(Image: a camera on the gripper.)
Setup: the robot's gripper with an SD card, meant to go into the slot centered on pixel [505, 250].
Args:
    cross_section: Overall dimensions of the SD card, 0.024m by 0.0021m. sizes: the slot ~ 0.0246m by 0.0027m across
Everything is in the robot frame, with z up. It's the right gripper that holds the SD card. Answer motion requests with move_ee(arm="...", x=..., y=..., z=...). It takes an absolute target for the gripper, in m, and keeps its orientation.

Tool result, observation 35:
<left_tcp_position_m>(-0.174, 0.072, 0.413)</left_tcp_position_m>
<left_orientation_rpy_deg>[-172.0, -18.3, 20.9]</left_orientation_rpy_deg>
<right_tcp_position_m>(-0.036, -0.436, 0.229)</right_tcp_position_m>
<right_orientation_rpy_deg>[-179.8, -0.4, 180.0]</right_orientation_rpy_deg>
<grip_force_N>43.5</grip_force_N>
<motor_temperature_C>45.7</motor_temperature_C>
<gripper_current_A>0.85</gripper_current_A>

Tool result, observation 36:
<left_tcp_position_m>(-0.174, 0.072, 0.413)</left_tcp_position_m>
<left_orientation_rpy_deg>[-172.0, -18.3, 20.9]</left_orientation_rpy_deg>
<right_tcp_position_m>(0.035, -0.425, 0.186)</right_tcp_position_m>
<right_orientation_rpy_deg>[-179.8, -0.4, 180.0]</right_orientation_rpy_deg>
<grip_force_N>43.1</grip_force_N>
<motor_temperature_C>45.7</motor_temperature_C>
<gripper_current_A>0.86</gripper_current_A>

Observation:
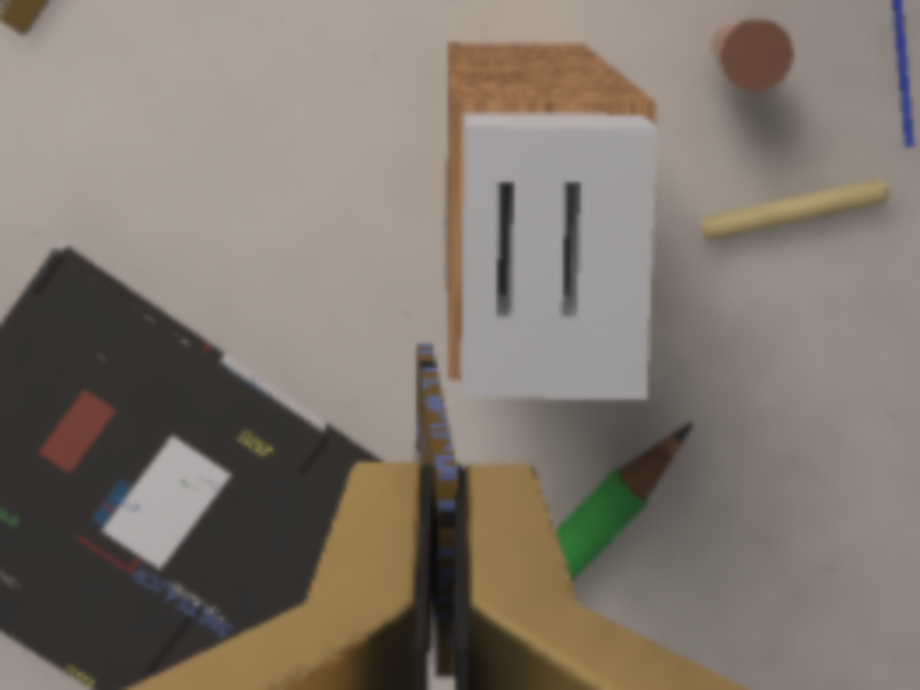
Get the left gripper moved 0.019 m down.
move_ee(arm="left", x=-0.174, y=0.072, z=0.394)
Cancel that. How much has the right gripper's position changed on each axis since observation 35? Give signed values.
(0.071, 0.011, -0.043)
